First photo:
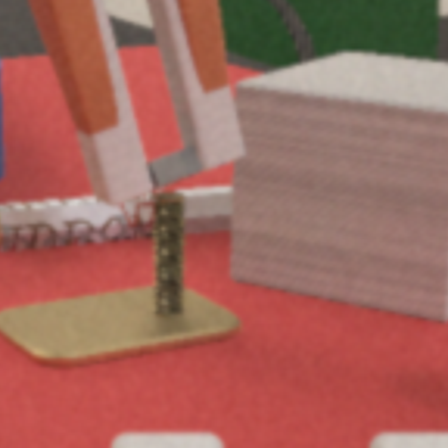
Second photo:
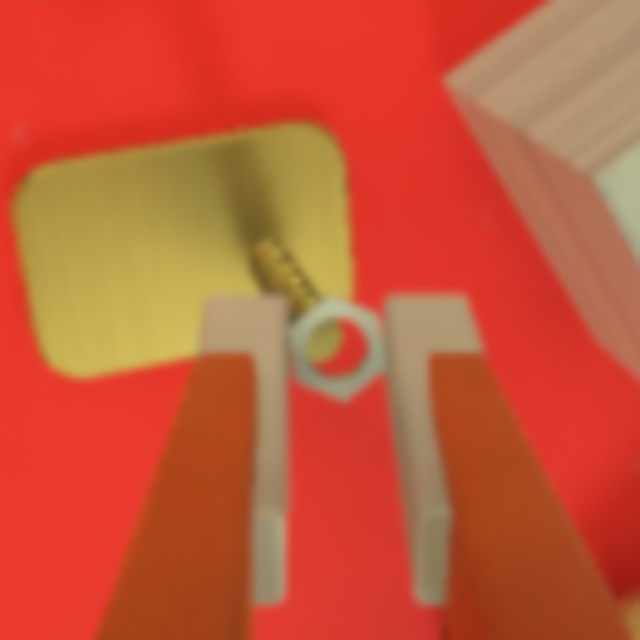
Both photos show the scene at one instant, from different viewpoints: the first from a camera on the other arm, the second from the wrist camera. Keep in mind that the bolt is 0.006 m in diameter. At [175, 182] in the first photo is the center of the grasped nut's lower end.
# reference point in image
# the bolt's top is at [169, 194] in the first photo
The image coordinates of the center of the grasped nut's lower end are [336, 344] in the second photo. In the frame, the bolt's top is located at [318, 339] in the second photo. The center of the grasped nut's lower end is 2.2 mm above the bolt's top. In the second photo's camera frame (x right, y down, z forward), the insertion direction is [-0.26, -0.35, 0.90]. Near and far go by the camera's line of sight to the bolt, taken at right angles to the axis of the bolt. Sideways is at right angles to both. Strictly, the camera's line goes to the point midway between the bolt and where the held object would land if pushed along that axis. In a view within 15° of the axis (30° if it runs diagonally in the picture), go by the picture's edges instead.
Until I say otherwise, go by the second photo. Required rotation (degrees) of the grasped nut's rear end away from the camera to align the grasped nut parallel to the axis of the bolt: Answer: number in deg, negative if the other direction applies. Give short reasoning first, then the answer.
Leading end at [336, 344]
10 mm back along its center line: [339, 353]
If it were straight, that would be at [364, 387]
The difference has a component of 37.2 px closer to the camera
At about 8.41 px/mm, that's 37.2 / 8.41 = 4.4 mm
Its rear end leans asin(4.4 / 10) = 26° that way, so its leading end points farther from the camera
Final answer: 26
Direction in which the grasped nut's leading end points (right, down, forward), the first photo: [0.36, 0.93, 0.09]
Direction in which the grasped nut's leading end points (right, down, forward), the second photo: [0.00, 0.01, 1.00]
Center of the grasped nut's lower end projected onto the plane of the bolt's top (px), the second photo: [330, 335]
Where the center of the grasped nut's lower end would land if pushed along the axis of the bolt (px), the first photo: [175, 193]

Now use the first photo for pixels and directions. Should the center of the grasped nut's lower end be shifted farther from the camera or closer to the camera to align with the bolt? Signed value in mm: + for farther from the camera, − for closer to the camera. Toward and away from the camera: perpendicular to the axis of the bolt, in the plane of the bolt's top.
-0.8
